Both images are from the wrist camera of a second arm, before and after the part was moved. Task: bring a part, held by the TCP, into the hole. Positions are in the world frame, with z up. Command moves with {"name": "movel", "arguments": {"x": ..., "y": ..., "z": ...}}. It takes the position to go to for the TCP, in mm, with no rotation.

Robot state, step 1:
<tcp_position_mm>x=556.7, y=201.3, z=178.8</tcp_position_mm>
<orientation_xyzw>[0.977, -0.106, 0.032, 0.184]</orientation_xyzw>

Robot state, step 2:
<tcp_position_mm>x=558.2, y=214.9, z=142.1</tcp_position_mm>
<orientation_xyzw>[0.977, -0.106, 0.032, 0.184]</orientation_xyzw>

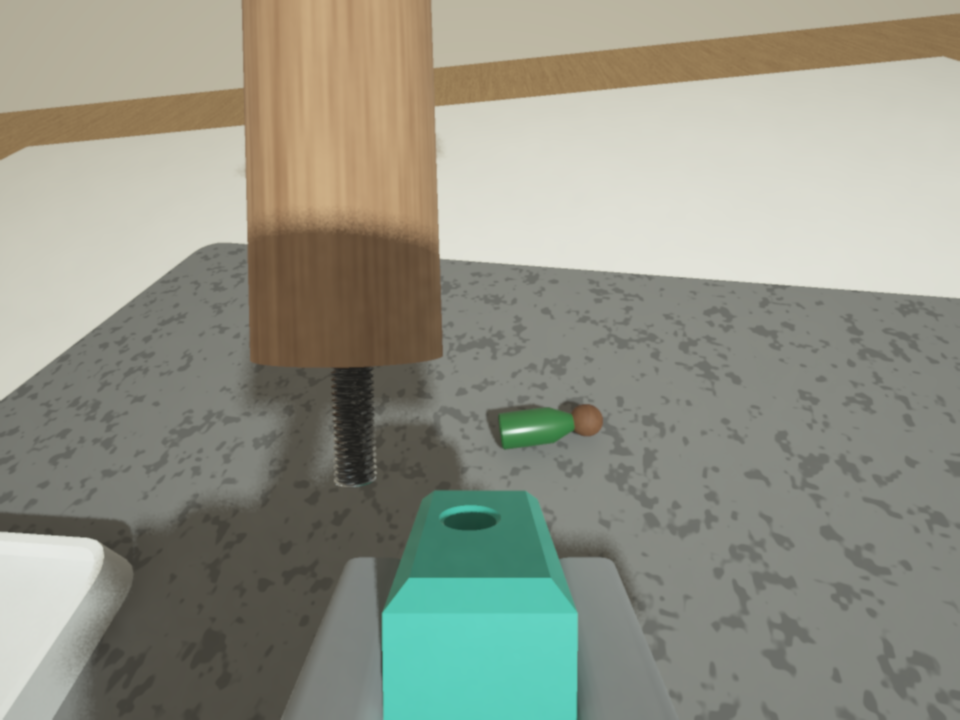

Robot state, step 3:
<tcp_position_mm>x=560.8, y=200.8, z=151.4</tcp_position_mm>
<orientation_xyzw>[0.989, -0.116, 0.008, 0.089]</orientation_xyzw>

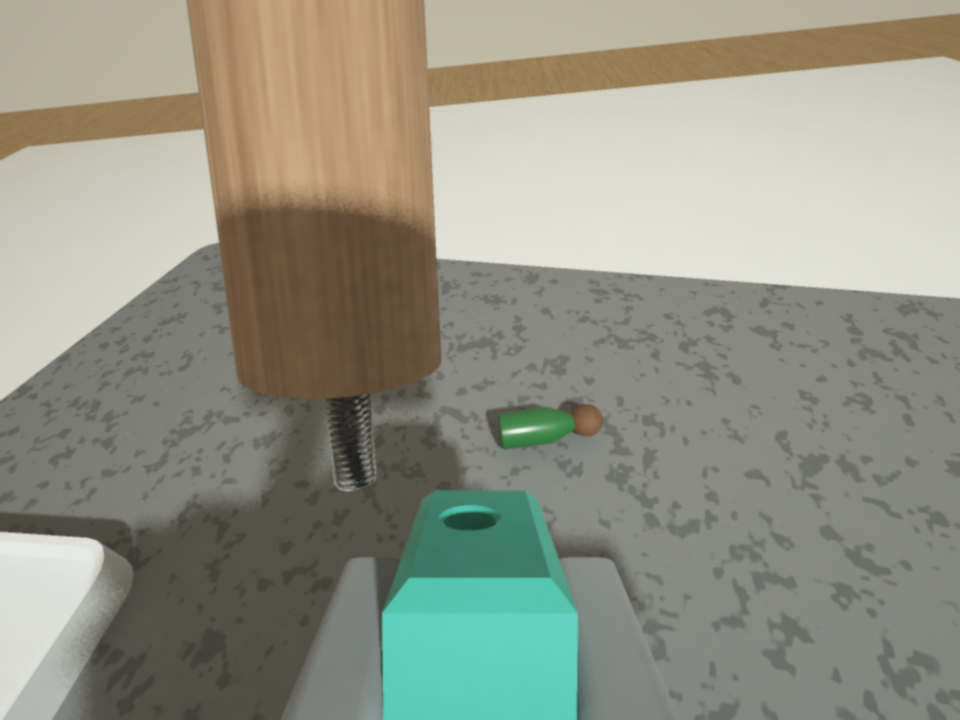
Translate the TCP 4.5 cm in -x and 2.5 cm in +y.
{"name": "movel", "arguments": {"x": 515.8, "y": 225.8, "z": 151.4}}
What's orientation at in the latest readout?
[0.989, -0.116, 0.008, 0.089]
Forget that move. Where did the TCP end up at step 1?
x=556.7, y=201.3, z=178.8
